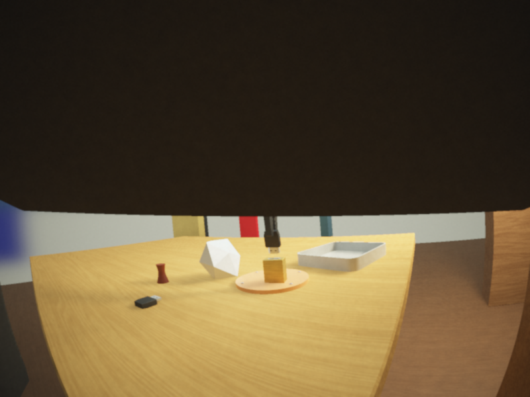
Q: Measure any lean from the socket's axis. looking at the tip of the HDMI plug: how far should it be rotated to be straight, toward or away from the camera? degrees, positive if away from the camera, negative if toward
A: -11°

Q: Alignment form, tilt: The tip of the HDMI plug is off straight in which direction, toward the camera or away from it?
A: The tip is off straight by 11° away from the camera.

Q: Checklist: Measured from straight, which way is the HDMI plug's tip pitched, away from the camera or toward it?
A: The tip is pitched 11° away from the camera.
